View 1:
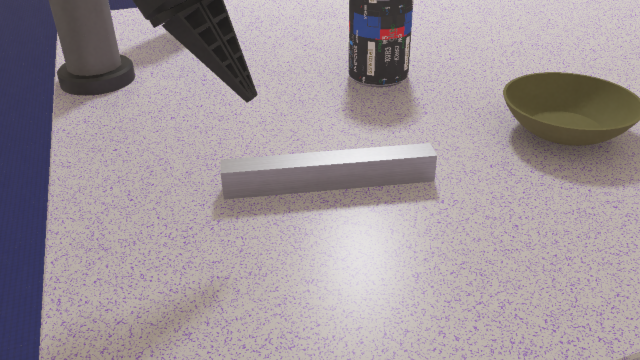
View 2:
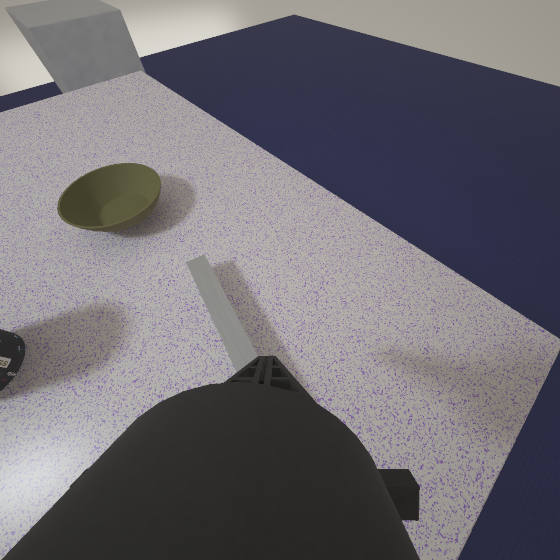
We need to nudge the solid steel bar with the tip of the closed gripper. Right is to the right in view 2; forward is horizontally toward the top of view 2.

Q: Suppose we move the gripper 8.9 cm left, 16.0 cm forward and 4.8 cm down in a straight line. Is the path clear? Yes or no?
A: Yes
